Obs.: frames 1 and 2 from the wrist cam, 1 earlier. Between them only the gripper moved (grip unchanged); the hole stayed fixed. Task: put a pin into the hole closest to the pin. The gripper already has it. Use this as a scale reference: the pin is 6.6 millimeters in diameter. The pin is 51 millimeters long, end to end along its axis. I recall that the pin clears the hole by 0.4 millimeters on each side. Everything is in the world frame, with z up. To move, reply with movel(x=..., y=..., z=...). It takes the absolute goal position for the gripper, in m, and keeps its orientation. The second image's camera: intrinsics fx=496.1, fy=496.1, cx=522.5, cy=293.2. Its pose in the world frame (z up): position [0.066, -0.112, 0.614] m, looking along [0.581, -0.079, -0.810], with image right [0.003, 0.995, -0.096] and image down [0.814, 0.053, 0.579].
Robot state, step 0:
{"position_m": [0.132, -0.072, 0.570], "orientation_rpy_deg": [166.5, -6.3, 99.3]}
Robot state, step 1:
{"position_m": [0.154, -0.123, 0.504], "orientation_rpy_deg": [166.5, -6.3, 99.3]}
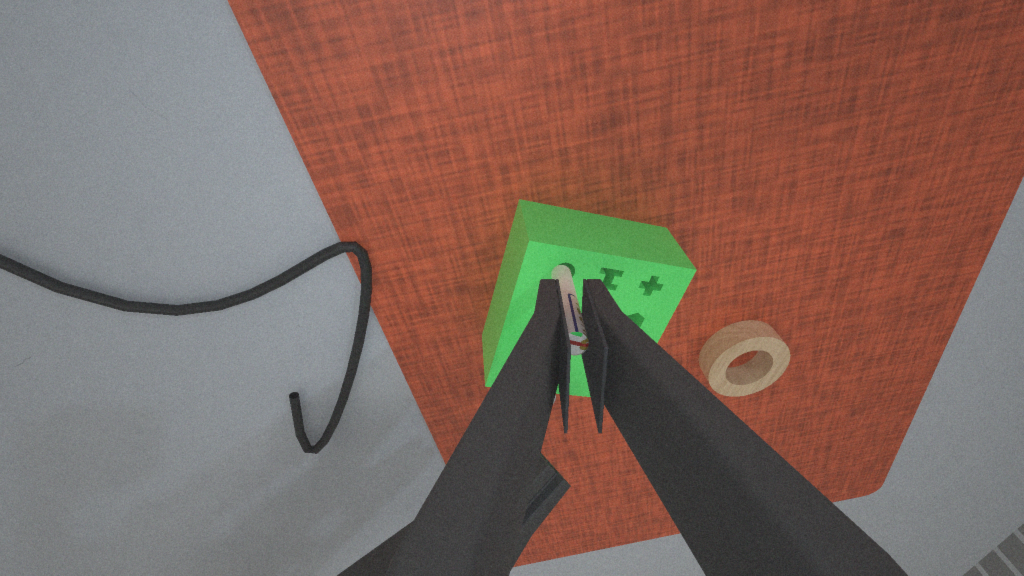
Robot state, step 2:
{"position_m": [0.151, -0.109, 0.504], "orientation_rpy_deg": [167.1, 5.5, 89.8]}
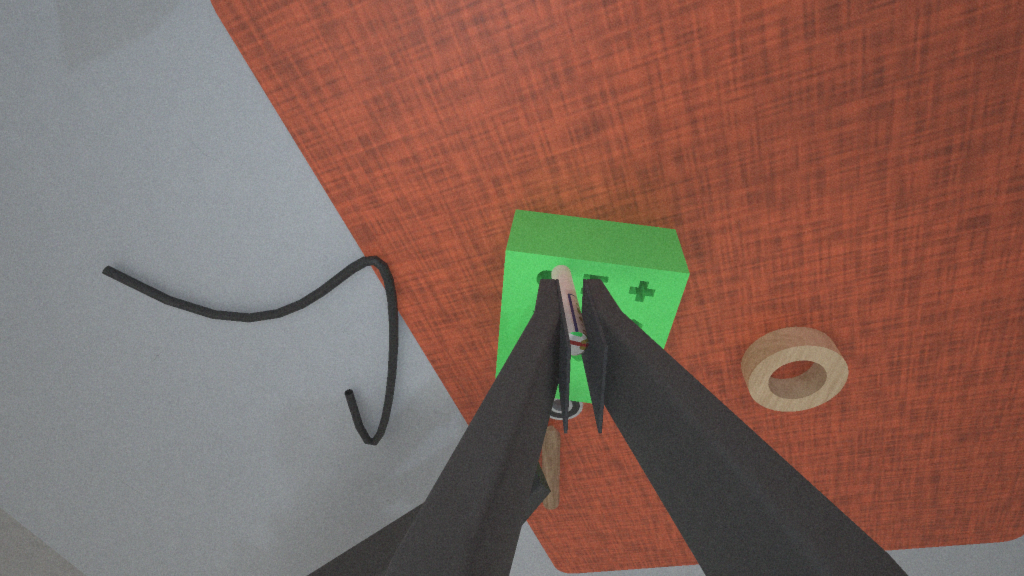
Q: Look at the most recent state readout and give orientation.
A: [167.1, 5.5, 89.8]

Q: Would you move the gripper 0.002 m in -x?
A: movel(x=0.149, y=-0.109, z=0.504)
